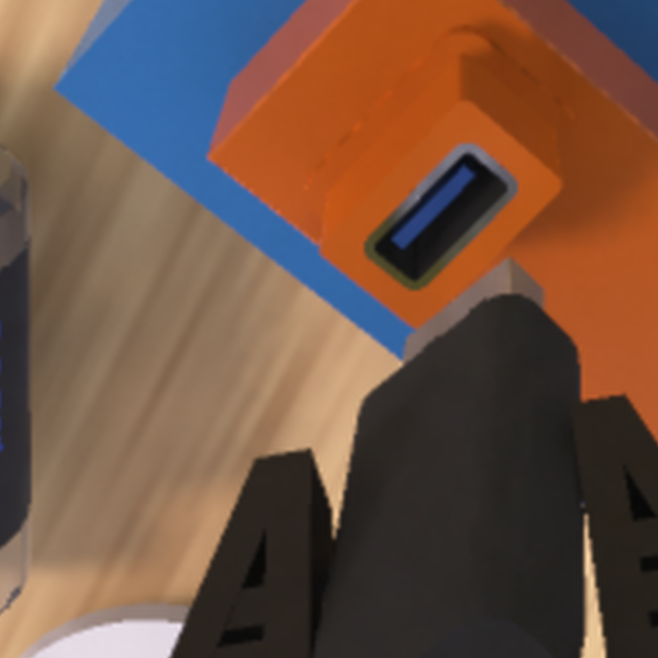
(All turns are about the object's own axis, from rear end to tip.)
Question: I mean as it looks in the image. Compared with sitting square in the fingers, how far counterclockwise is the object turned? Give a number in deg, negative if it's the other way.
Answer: 32
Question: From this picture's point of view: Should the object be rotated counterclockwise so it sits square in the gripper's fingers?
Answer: no
